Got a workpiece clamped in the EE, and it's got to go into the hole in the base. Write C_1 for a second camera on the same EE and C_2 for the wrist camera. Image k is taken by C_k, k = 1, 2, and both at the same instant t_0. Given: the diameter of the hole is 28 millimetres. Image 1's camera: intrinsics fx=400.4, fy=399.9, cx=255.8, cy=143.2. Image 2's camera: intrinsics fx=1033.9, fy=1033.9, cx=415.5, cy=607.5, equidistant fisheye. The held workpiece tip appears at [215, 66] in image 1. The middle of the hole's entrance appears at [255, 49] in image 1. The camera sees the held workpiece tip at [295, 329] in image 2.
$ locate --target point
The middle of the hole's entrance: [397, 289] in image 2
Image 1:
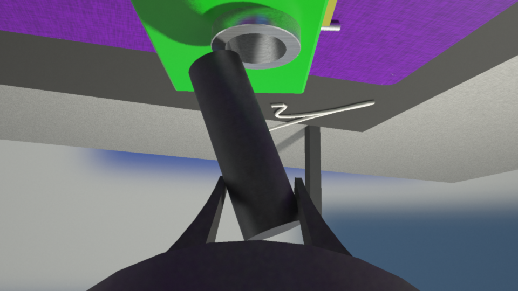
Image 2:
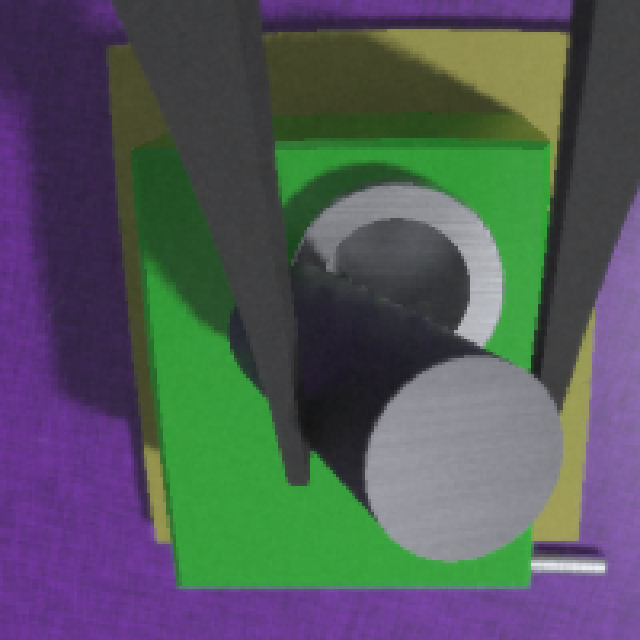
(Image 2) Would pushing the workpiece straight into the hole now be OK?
No. Tilt the workpiece's tail end 19.0° left and 9.7° farther from the camera, pivoting on its tip. Move the workpiece 16.9 mm right and 10.5 mm closer to the camera. Then slide it straight in.
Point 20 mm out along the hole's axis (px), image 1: [254, 90]
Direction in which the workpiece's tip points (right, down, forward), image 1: [-0.33, -0.88, 0.33]
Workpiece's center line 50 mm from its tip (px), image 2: [382, 395]
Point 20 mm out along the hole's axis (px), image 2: [395, 317]
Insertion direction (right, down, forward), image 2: [0.00, -0.53, 0.85]
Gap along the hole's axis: 6.0 mm
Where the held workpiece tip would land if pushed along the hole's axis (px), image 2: [299, 321]
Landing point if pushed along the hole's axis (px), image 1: [215, 55]
